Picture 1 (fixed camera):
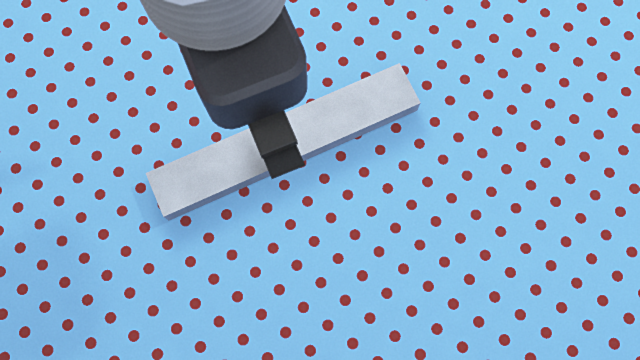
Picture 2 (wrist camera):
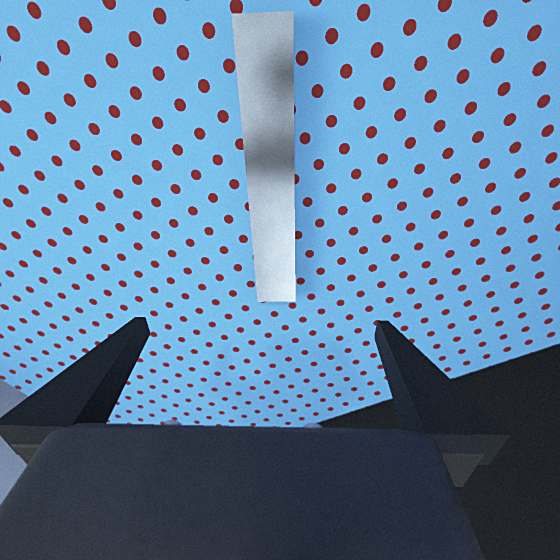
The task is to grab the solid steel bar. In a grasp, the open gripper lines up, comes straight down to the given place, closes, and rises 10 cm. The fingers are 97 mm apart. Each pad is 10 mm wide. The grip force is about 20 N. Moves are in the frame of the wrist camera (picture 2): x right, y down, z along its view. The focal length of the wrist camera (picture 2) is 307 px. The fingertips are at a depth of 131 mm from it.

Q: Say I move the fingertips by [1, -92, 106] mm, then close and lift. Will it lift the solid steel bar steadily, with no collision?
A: Yes.

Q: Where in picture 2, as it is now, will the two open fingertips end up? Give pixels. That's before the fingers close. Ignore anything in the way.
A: [208, 186] and [333, 186]
